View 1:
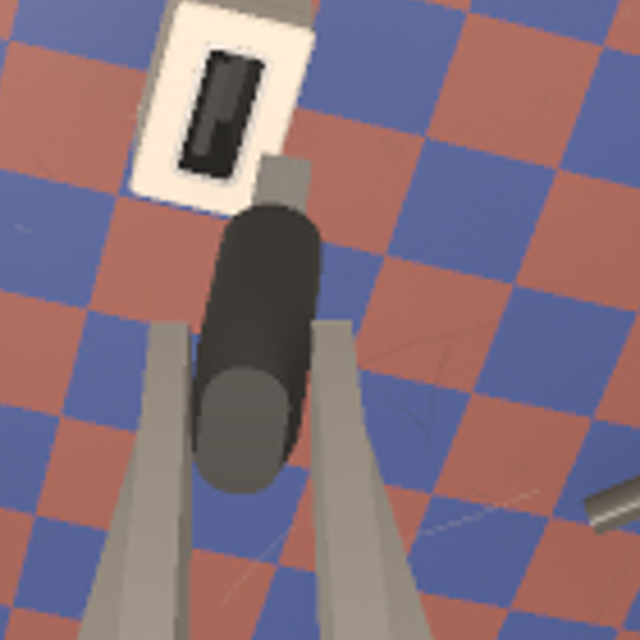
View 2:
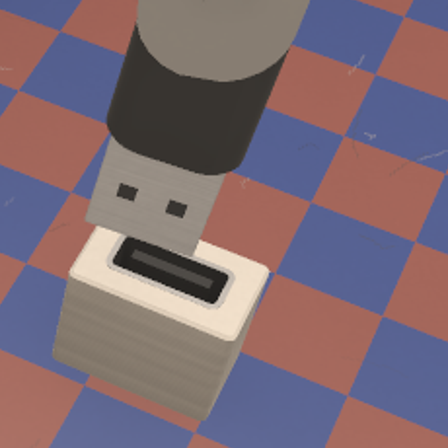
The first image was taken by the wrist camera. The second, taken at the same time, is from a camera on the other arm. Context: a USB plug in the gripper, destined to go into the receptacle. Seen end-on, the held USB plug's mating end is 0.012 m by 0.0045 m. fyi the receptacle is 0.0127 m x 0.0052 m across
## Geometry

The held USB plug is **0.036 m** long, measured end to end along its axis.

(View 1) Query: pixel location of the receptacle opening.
(220, 115)
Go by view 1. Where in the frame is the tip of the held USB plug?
(277, 218)
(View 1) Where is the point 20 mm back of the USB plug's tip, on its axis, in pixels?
(259, 326)
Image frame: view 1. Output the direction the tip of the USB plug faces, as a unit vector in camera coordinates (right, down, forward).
[0.09, -0.42, 0.90]
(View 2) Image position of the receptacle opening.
(170, 269)
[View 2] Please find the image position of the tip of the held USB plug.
(142, 227)
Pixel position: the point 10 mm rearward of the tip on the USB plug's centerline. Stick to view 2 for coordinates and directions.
(168, 155)
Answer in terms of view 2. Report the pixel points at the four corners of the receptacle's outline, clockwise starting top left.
(127, 234), (230, 275), (214, 305), (110, 263)
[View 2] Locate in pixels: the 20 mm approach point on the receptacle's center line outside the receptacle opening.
(207, 140)
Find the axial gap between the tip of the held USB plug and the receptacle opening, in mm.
10.9
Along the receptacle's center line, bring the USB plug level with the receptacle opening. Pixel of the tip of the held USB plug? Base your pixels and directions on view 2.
(124, 294)
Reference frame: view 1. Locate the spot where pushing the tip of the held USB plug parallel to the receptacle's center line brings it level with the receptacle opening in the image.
(275, 160)
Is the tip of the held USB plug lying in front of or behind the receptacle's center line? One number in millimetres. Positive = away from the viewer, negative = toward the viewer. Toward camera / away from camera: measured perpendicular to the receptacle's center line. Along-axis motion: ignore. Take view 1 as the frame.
4.6
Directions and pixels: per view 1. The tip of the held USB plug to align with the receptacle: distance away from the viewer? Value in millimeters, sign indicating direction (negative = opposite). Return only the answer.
-4.6
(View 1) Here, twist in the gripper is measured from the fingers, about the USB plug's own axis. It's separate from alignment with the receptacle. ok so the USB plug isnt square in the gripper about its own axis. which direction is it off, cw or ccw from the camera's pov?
cw
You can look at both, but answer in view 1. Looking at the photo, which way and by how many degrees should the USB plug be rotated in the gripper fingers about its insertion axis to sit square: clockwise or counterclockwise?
counterclockwise, 8°
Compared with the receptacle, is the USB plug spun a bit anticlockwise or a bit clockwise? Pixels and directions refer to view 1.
anticlockwise
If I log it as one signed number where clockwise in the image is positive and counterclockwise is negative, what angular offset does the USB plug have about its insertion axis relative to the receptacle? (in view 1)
-8°
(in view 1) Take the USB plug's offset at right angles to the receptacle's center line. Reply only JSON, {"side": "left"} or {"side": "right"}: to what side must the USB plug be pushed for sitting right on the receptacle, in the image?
{"side": "left"}
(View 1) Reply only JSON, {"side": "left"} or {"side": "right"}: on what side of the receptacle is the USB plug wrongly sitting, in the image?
{"side": "right"}
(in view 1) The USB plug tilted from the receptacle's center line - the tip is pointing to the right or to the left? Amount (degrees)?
5° right
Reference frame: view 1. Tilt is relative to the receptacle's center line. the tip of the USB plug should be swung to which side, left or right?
left
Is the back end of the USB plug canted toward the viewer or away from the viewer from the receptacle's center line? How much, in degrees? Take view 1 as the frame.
4° toward
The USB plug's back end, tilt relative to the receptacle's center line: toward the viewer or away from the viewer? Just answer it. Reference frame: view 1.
toward
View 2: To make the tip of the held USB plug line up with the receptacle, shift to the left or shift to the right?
right
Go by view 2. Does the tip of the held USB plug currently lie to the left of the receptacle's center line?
yes
